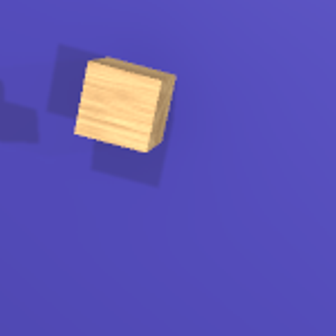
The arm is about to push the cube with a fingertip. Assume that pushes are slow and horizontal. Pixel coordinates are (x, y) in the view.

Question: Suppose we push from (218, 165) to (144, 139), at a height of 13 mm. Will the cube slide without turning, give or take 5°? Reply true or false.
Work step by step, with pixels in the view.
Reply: In the view, it goes mostly left.
The center of mass is at (126, 103).
The push's line passes below the center of mass.
Pushing left, below the center of mass, turns it clockwise.
Answer: false
